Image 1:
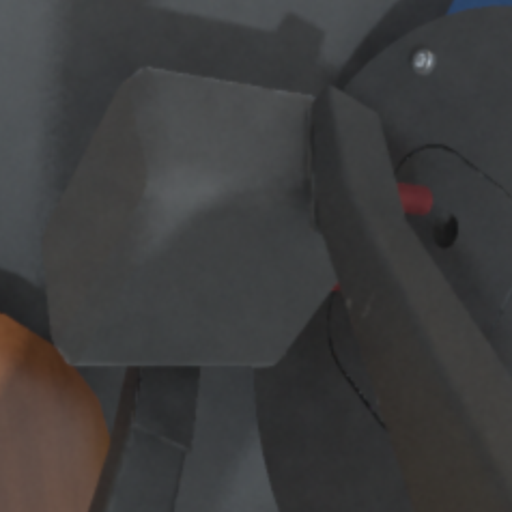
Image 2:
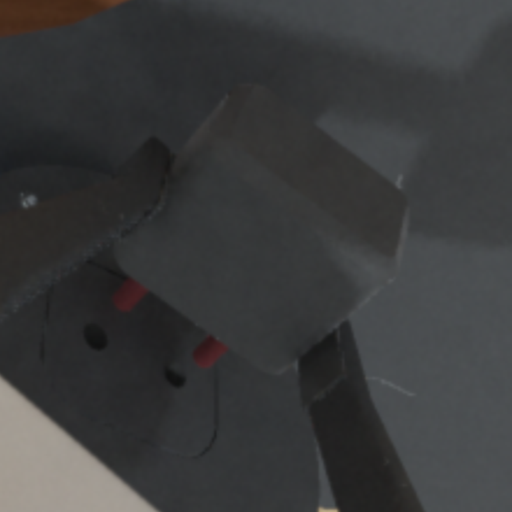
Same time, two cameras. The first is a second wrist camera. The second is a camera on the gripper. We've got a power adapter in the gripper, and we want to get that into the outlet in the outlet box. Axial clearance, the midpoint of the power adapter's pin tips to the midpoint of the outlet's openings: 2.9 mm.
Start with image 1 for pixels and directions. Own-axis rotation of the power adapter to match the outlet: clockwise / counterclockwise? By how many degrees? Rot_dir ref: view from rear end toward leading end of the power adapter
20° counterclockwise
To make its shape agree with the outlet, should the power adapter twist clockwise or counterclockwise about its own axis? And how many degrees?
20° counterclockwise
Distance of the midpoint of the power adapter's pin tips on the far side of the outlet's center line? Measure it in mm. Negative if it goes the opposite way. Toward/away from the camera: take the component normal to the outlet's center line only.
4
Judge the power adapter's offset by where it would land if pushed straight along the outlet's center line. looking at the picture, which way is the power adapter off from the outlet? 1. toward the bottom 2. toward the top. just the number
2
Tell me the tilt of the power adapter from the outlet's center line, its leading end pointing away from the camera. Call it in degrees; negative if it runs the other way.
-4
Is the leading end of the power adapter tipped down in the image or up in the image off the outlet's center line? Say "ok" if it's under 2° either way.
up
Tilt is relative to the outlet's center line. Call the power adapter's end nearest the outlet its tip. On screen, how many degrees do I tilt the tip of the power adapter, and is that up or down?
8°, down
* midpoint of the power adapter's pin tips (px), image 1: [395, 240]
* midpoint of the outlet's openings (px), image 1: [417, 282]
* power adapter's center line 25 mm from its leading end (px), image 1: [263, 228]
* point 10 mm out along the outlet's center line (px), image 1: [371, 271]
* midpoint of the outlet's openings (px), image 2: [136, 355]
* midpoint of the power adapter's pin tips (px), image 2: [161, 330]
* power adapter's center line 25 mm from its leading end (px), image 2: [231, 260]
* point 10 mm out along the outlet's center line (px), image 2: [169, 332]
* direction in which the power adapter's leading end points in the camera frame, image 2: [-0.55, 0.63, 0.56]
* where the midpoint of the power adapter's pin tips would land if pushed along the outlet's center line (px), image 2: [151, 337]
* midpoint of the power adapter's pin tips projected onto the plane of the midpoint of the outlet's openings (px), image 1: [408, 243]
